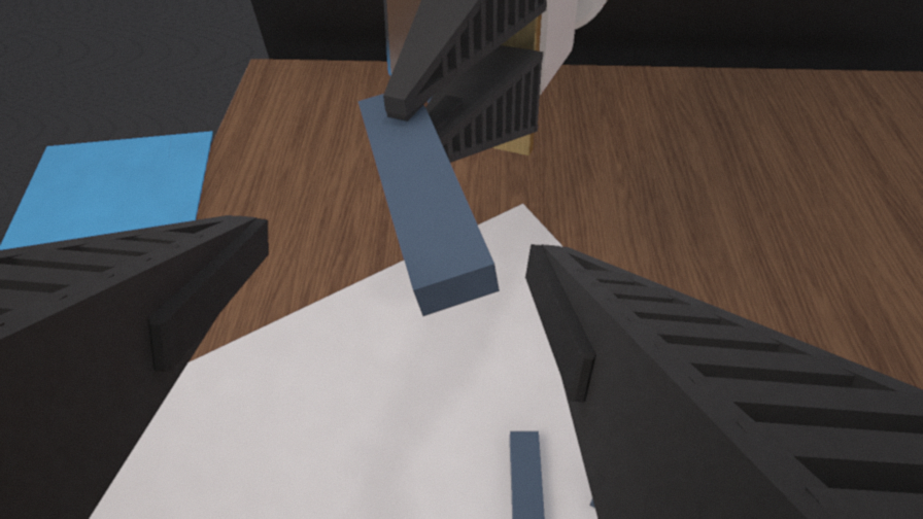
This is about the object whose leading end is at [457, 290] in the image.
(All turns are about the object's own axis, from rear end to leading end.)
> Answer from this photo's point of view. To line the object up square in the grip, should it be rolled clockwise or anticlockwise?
Clockwise
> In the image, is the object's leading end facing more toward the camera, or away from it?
Toward
